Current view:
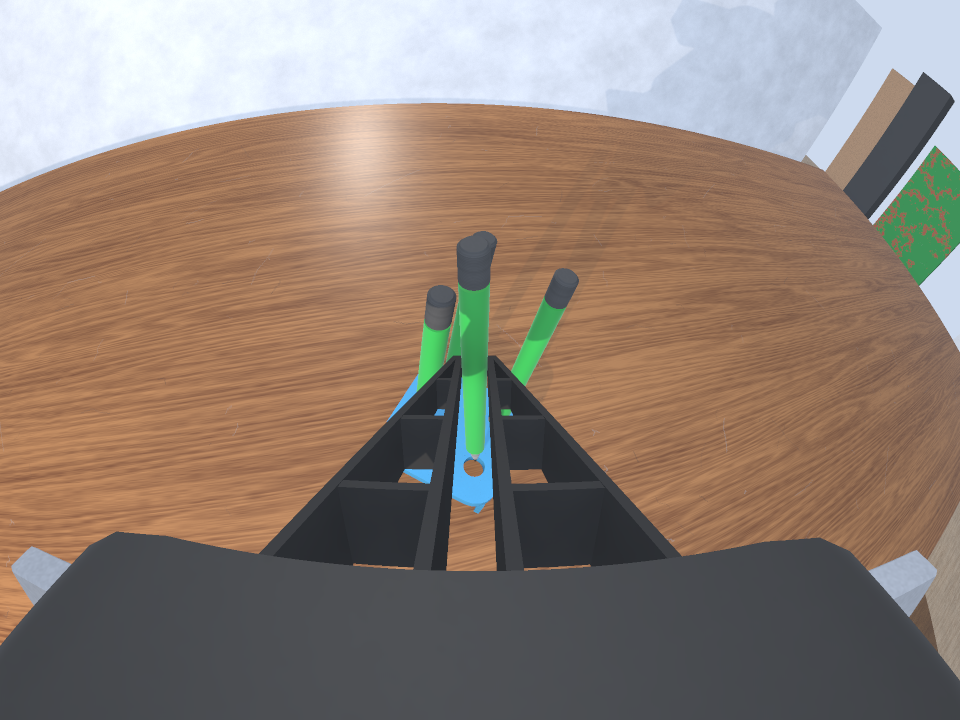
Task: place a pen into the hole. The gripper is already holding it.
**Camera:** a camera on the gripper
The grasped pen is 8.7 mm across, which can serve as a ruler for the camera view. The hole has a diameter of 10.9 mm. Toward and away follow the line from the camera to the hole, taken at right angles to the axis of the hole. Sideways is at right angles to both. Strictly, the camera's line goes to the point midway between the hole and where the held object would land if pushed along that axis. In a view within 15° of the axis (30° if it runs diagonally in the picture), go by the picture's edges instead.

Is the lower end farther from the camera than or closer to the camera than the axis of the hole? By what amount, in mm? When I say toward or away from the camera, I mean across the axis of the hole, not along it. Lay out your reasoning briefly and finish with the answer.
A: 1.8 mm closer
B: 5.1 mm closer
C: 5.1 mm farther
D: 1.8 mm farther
Lower end at [475, 460], hole at [474, 466]
Gap along the axis ≈ 3.3 mm
Pushed straight in, it lands at [474, 462]
Its miss has a component of 3.3 px farther from the camera
Scale that way ≈ 1.84 px/mm
Offset = 3.3 / 1.84 = 1.8 mm
=> D
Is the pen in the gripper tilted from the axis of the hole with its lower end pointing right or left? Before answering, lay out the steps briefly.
Lower end at [475, 460]
50 mm back along its center line: [474, 411]
If it were straight, that would be at [495, 418]
The difference has a component of 22.0 px left
At about 2.52 px/mm, that's 22.0 / 2.52 = 8.7 mm
Its upper end leans asin(8.7 / 50) = 10° that way, so its lower end points right
=> right
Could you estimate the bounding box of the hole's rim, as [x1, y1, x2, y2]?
[463, 456, 484, 476]
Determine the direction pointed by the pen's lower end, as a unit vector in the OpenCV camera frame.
[-0.01, 0.59, 0.81]
